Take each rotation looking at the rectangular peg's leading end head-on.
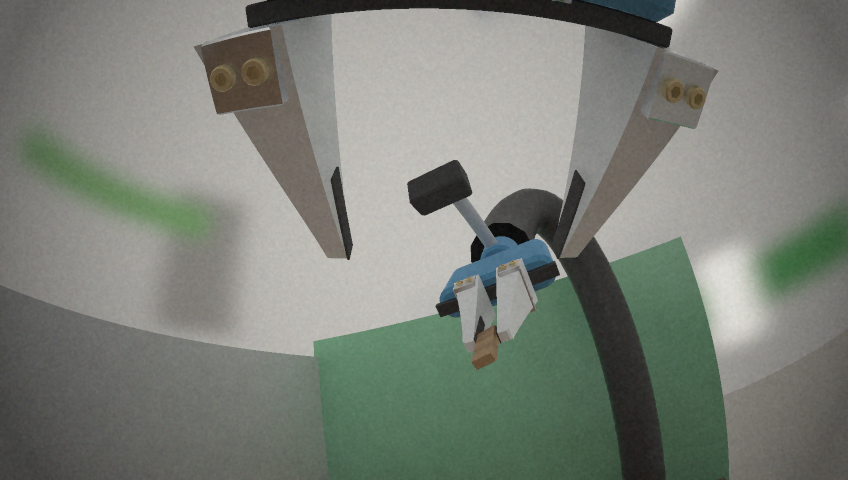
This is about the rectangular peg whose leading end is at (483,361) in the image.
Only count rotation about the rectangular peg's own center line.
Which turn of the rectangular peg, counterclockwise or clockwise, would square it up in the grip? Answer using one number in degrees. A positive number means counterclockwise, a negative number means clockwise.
-11.1
